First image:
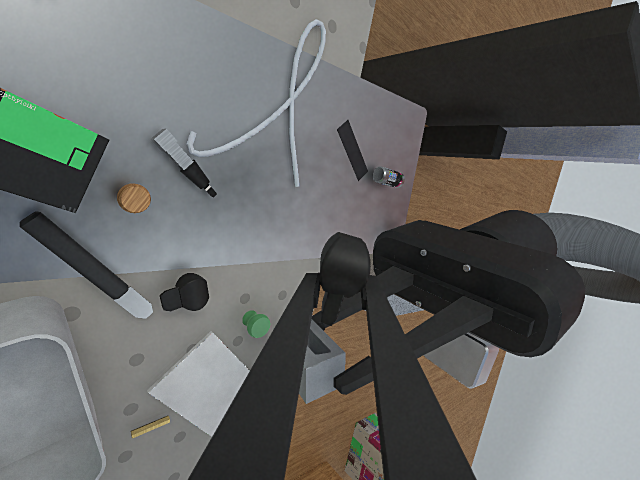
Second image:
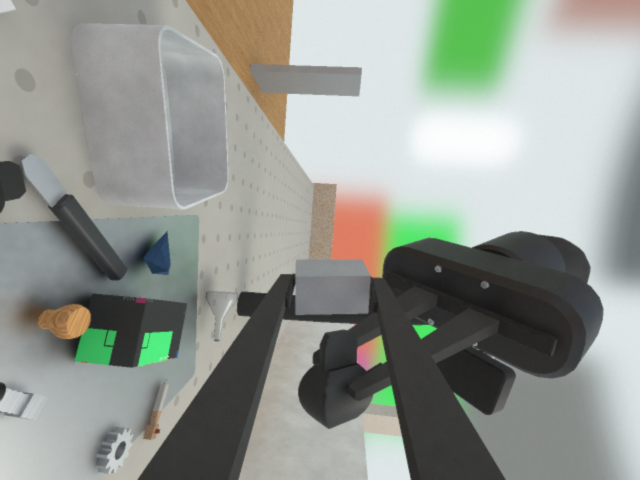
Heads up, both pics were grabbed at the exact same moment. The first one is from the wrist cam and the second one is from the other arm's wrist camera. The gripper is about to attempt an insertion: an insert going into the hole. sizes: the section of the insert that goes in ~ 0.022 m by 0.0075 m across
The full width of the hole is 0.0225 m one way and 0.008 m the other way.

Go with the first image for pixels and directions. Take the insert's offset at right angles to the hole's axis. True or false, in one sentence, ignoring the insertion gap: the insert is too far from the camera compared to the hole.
True, it is too far from the camera.

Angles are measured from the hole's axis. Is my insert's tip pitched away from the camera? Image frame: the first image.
No.

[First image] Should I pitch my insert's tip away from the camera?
Yes.

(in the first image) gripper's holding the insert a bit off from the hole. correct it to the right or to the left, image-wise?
to the left

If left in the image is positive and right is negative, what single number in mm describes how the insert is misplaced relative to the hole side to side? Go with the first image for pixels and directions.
-6.7 mm

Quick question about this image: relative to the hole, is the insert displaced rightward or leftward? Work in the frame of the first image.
It's displaced rightward.

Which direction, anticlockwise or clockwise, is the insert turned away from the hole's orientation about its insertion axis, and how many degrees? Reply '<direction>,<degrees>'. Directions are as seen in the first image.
clockwise,33.7

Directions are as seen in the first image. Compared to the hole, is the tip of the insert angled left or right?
Left.
